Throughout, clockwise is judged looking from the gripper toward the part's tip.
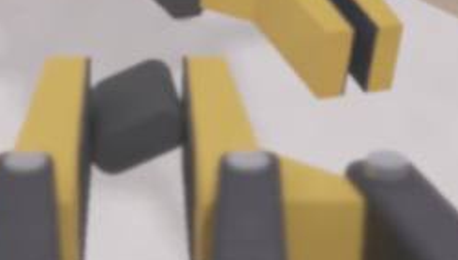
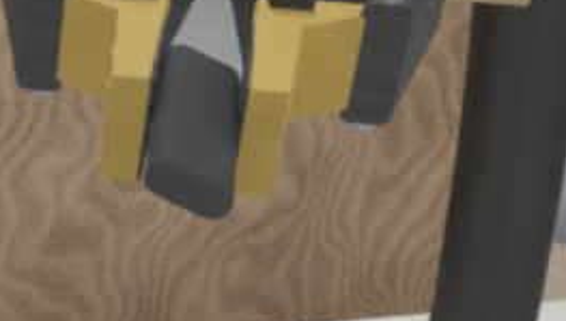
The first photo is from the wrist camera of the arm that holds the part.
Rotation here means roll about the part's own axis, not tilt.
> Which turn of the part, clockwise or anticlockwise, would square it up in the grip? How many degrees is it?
Clockwise, 24 deg
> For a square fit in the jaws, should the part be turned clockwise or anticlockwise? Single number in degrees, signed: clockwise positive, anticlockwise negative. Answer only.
+24
